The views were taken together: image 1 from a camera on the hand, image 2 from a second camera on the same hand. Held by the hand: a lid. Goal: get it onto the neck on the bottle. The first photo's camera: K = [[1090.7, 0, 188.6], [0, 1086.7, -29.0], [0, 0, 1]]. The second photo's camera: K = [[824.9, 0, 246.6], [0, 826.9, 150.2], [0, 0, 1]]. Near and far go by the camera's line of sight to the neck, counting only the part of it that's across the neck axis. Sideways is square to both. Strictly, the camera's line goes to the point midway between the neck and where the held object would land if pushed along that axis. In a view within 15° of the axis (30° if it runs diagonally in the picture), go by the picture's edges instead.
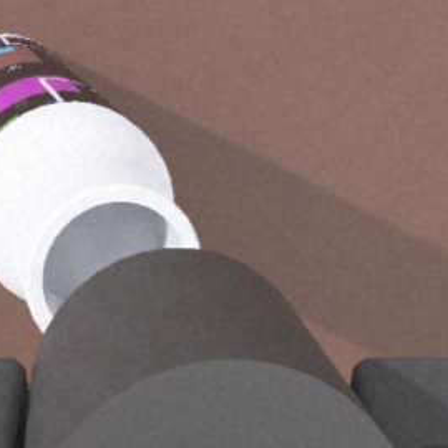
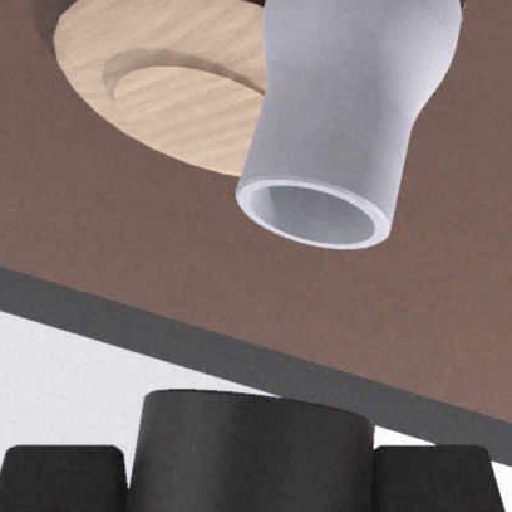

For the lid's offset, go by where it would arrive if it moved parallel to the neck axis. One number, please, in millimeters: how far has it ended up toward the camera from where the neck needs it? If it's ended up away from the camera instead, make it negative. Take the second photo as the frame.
+2 mm
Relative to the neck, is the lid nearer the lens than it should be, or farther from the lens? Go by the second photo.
Nearer
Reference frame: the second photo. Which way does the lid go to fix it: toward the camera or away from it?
Away from the camera, 2 mm.
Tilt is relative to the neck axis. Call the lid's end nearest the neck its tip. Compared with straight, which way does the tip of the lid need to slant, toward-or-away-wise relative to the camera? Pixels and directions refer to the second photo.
Away from the camera
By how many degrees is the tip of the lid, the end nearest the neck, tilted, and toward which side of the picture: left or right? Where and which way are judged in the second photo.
8° to the left
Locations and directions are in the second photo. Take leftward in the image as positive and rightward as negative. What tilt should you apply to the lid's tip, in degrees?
-8°
